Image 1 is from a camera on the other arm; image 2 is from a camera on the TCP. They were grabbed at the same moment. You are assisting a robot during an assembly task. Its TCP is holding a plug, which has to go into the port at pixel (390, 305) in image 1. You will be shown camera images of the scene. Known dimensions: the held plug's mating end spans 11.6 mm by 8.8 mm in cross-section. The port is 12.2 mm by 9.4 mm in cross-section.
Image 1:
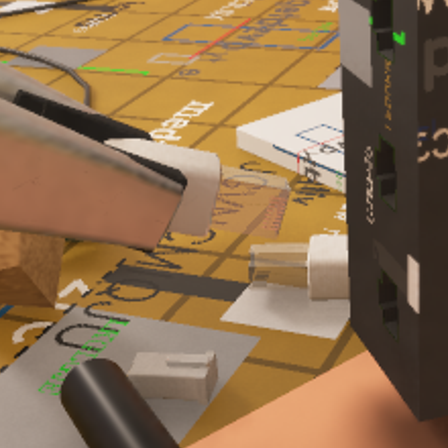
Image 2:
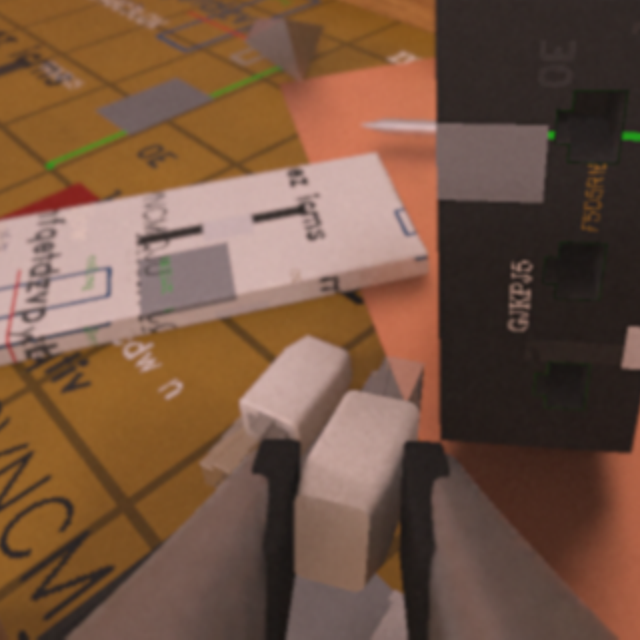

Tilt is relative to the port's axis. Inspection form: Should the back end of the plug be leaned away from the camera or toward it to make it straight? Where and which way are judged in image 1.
The back end should be leaned 2° away from the camera.
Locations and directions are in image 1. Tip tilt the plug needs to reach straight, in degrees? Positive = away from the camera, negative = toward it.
-2°
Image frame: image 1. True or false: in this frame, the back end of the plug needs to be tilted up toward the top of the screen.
False
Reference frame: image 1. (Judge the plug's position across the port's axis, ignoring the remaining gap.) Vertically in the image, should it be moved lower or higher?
Lower
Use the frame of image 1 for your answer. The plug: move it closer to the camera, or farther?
Closer
